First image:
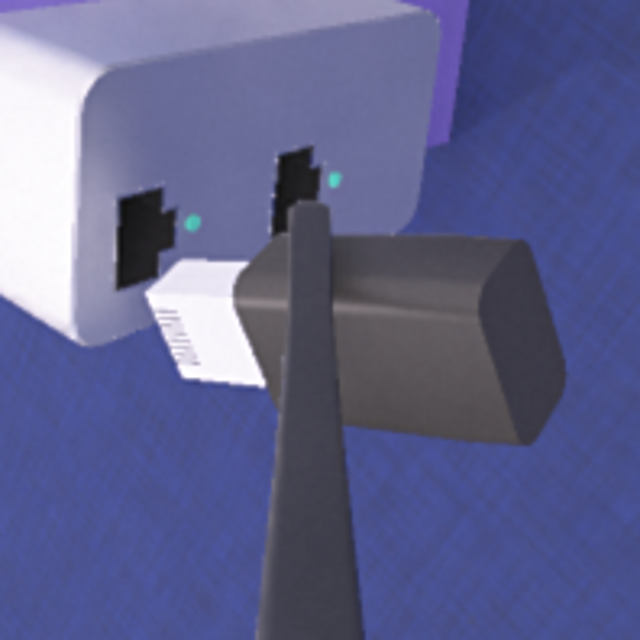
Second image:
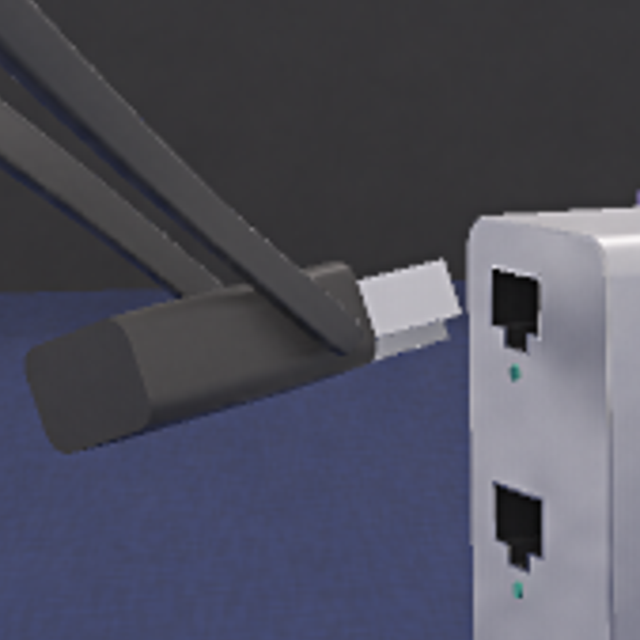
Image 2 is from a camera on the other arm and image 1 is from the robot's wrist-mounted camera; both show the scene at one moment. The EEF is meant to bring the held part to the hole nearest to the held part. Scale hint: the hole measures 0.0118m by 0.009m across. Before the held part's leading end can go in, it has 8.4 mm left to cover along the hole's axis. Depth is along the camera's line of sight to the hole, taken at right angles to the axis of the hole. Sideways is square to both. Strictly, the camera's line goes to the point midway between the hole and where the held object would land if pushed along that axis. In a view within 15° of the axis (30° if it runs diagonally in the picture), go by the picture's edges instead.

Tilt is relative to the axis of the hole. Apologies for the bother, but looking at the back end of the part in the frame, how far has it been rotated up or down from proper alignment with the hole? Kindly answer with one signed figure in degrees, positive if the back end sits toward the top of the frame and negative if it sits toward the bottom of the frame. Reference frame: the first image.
+18°
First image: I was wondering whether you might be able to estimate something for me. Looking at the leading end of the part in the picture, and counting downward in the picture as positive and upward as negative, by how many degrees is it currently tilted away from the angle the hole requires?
+18°
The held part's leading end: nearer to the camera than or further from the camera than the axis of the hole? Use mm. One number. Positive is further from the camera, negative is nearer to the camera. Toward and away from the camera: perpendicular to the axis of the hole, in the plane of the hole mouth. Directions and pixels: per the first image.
4
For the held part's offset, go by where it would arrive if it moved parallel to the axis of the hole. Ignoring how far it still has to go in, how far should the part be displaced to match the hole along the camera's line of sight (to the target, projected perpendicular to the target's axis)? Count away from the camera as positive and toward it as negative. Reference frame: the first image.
-4 mm
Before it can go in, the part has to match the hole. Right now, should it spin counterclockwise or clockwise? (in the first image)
clockwise
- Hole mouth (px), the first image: (138, 239)
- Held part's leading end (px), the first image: (180, 318)
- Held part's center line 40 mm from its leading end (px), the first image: (488, 340)
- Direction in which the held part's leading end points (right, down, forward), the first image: [-0.79, 0.02, 0.61]
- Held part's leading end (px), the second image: (421, 297)
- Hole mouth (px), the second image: (515, 302)
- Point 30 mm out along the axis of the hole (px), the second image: (256, 324)
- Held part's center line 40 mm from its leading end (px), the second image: (119, 378)
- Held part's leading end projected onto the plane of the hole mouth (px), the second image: (488, 292)
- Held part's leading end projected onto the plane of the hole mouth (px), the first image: (133, 291)
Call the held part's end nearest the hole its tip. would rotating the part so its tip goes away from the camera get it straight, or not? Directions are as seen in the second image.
no
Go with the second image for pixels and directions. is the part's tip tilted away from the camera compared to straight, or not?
yes
